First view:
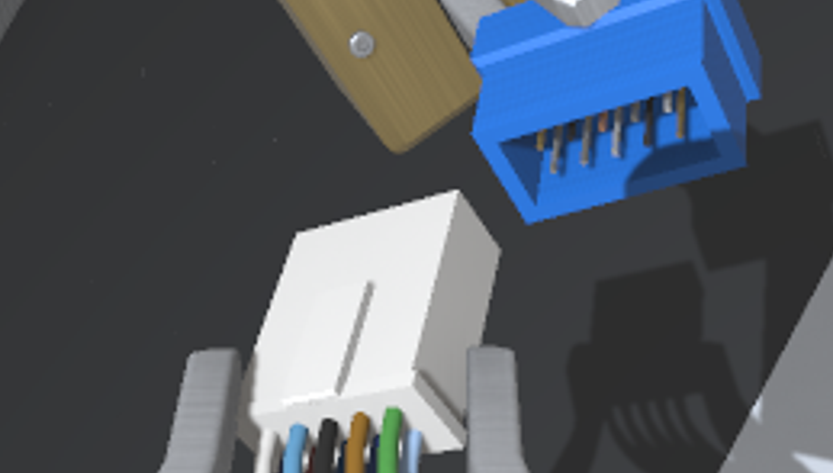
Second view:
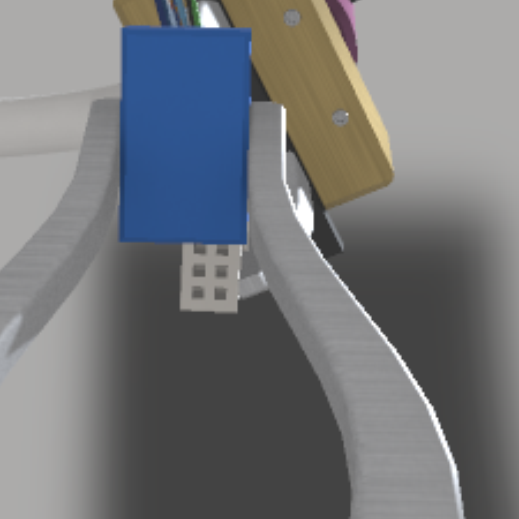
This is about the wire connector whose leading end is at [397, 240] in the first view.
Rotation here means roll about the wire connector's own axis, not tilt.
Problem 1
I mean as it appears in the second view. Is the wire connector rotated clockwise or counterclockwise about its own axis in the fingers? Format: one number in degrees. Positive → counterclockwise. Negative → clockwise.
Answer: -29.0
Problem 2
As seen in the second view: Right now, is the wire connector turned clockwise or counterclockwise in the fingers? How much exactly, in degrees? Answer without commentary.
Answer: 29.0 degrees clockwise
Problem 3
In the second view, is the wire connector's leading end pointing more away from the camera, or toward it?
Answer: toward
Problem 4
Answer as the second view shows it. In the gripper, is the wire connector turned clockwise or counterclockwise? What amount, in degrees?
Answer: 29.0 degrees clockwise
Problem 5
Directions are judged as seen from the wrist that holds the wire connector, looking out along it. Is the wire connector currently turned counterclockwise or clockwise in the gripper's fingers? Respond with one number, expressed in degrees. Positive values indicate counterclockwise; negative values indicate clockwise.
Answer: 29.0
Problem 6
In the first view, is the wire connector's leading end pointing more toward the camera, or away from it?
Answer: away
